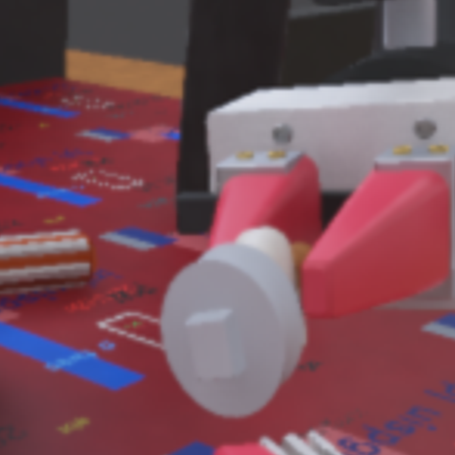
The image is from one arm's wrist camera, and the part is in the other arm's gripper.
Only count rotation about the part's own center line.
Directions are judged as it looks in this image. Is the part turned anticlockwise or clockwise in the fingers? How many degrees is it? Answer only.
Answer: 8° anticlockwise

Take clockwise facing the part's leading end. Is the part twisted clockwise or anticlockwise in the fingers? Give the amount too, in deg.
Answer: 8° anticlockwise

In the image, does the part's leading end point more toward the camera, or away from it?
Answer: Toward
